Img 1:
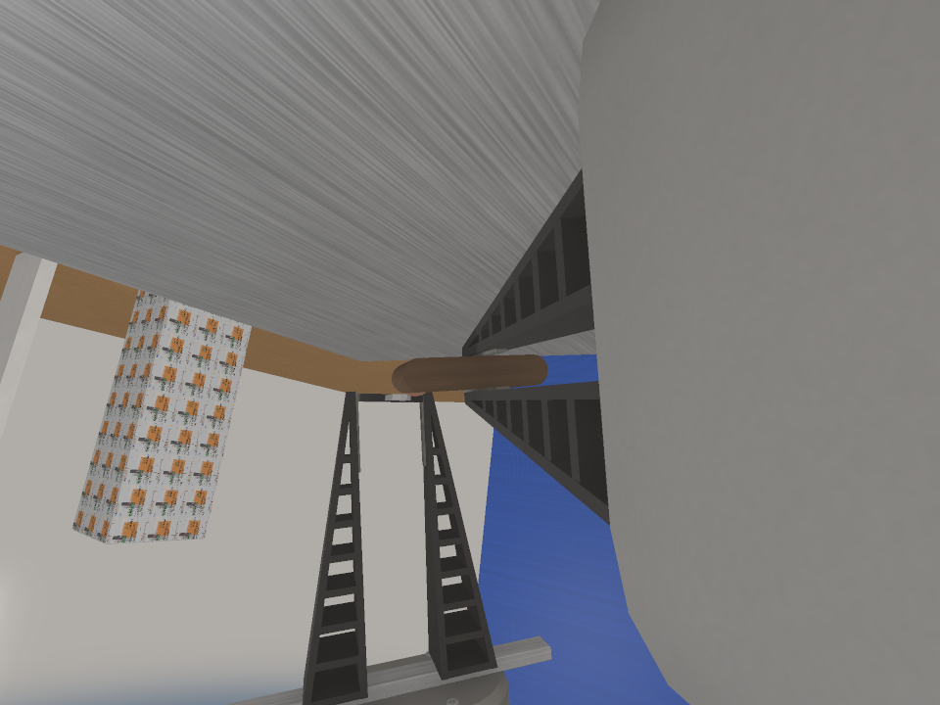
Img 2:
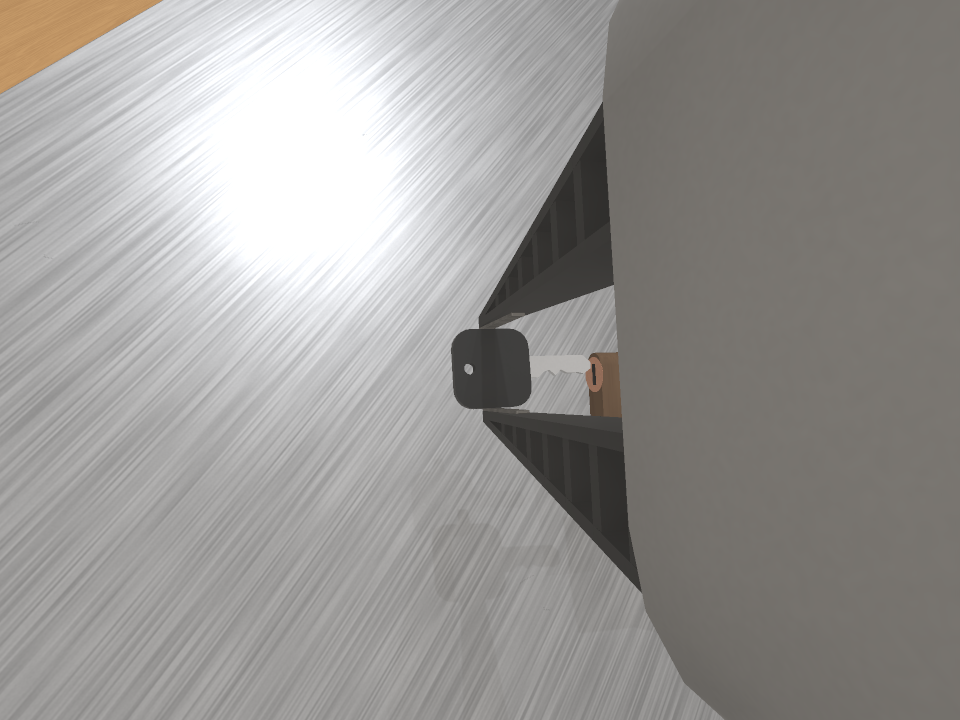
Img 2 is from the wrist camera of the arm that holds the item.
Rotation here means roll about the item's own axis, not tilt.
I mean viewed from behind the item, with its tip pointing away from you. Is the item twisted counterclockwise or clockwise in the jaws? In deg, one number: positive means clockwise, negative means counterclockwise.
-4

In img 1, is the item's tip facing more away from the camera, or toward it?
toward
